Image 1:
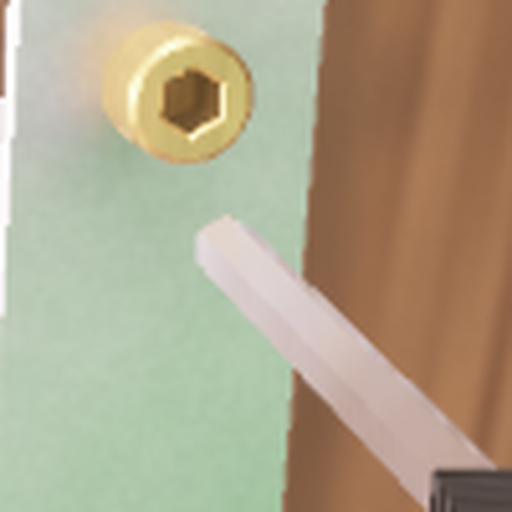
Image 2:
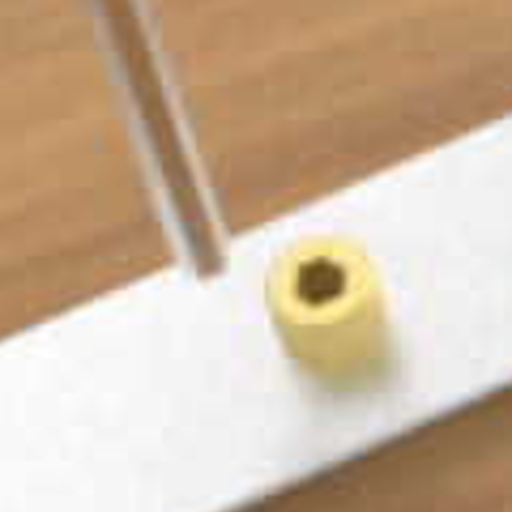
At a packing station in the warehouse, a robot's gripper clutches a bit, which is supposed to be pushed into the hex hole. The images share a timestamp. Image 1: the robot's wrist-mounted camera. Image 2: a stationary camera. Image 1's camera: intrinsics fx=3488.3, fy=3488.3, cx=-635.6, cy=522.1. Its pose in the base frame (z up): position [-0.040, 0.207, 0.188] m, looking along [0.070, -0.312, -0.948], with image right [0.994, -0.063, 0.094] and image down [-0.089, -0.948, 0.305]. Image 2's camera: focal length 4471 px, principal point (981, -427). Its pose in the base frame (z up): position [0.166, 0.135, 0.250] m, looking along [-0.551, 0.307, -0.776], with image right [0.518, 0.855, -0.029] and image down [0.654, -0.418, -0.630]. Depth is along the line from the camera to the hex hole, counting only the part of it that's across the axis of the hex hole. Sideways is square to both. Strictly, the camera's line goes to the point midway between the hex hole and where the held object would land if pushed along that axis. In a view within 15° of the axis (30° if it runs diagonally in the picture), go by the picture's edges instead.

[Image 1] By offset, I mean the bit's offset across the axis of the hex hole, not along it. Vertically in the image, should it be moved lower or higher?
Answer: Higher

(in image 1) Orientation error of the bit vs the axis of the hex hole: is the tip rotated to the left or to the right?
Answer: right

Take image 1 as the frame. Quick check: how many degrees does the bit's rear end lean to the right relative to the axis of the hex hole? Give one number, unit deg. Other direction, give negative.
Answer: -5

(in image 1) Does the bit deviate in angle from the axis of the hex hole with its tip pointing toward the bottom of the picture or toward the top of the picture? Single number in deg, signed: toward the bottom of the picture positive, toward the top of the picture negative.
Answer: -1

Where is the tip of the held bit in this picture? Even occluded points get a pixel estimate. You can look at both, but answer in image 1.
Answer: (224, 245)

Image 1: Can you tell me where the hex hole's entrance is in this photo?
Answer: (192, 102)

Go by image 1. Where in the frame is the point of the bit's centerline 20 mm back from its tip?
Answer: (323, 347)

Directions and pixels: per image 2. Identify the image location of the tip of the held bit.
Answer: (206, 262)

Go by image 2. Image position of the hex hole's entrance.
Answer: (319, 280)

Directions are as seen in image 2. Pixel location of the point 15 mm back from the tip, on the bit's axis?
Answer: (153, 113)

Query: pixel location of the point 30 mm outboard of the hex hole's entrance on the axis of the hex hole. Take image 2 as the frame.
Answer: (243, 13)

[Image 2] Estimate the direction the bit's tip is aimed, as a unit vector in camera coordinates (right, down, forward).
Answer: [0.08, 0.69, 0.72]

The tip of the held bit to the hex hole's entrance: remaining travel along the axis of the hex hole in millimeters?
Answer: 7.1 mm

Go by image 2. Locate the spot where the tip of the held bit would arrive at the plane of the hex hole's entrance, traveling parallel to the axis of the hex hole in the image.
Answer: (225, 320)

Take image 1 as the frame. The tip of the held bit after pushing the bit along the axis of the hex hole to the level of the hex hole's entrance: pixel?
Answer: (181, 215)
